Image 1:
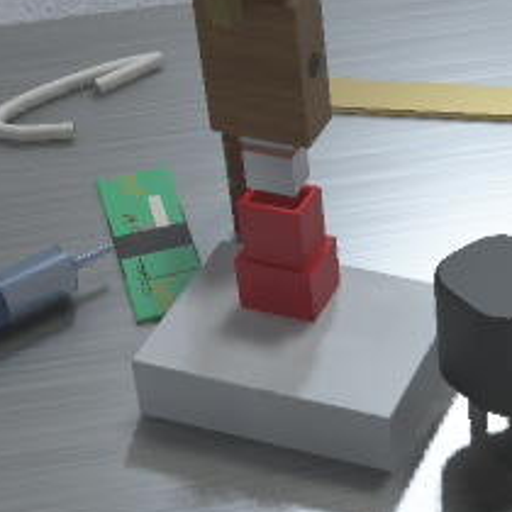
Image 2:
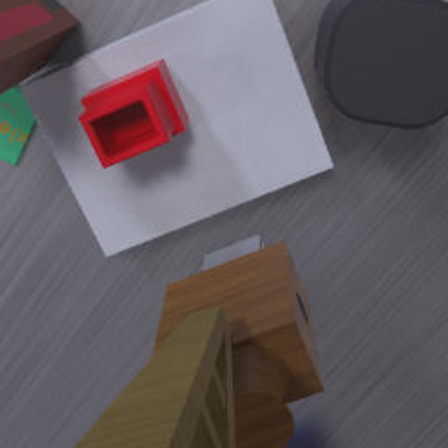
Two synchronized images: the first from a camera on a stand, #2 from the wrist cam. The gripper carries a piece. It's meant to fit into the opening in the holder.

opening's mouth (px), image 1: (279, 194)
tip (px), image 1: (278, 182)
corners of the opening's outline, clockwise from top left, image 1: (262, 179), (310, 188), (295, 209), (247, 200)
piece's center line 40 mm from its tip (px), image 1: (261, 40)
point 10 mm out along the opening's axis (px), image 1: (275, 163)
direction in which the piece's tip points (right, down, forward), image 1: [0.03, 0.80, 0.60]
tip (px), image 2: (238, 260)
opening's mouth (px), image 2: (124, 129)
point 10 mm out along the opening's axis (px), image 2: (118, 139)
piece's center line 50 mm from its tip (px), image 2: (236, 369)
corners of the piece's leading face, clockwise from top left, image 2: (206, 255), (257, 235), (270, 266), (220, 286)
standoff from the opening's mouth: 29.5 mm
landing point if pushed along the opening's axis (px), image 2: (239, 219)
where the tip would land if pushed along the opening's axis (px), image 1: (289, 278)
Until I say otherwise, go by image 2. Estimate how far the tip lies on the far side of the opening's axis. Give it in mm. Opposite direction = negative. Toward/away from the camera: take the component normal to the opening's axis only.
13.8
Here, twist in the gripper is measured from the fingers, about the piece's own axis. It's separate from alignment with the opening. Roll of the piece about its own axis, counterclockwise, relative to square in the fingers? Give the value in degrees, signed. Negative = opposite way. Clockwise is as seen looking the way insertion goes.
6
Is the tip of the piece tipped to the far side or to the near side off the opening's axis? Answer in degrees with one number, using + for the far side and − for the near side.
0
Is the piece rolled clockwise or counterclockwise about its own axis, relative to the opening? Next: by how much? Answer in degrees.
0°
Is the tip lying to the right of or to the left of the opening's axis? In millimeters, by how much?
right, 33.0 mm
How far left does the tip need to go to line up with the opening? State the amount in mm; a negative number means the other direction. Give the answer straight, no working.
33.0
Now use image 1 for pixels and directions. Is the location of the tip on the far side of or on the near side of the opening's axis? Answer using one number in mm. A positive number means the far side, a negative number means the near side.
-35.8
